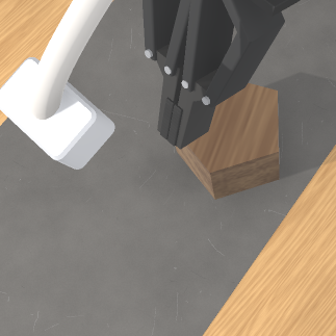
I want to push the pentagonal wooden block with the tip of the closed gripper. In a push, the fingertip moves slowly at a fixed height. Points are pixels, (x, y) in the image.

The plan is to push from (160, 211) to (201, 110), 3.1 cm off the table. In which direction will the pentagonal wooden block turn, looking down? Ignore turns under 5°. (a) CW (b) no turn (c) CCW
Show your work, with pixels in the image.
In the image, it goes mostly up.
The center of mass is at (231, 136). Projected to the push's height, it's at (230, 130).
The push's line passes left of the center of mass.
Pushing up, left of the center of mass, turns it clockwise.
Answer: a
